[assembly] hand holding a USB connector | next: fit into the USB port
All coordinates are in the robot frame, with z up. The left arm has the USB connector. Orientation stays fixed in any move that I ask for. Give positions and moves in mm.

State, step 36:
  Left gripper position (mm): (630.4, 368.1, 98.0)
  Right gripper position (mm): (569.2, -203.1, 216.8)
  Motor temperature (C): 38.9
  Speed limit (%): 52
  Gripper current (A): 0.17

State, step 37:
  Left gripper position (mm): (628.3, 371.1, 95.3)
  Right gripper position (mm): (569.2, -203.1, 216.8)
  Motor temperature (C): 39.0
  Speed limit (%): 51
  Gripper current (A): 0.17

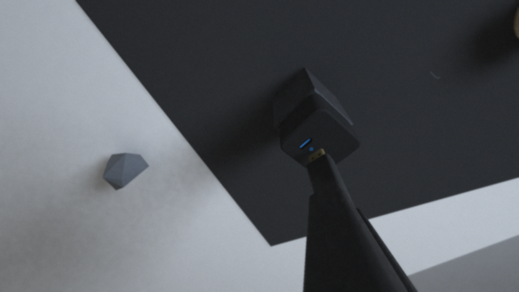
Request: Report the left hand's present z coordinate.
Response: 95.3 mm

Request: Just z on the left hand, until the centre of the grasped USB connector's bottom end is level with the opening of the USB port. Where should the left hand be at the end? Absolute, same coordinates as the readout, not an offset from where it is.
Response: (628.3, 371.1, 91.8)

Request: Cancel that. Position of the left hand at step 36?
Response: (630.4, 368.1, 98.0)

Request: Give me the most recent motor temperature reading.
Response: 39.0 C
